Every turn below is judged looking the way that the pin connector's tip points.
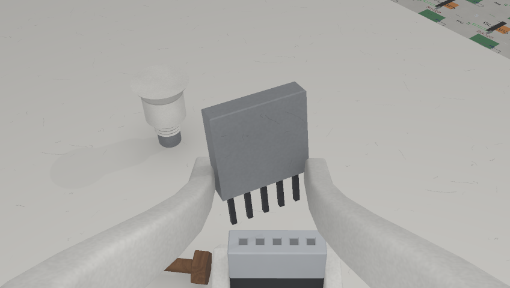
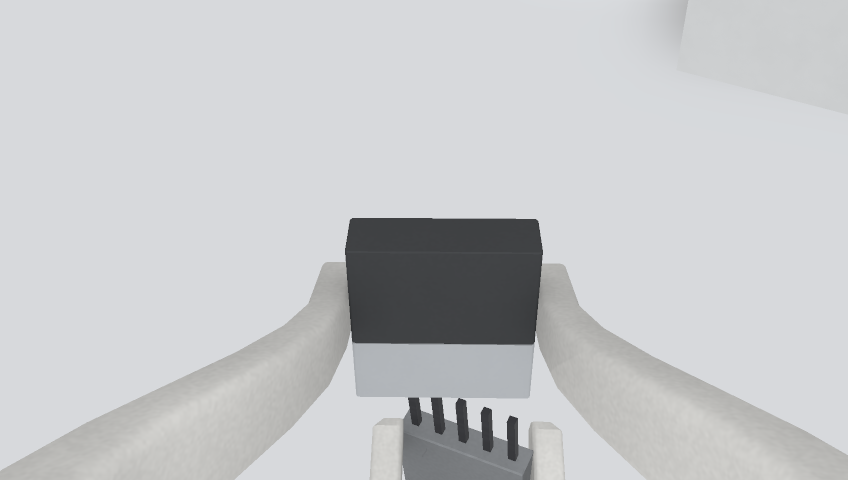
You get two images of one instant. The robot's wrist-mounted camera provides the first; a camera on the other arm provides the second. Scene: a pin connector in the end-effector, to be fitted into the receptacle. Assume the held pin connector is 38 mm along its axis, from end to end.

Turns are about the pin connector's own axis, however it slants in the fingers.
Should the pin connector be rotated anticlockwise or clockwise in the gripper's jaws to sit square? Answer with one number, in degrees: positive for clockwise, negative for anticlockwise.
25

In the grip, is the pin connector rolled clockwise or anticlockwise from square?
Anticlockwise
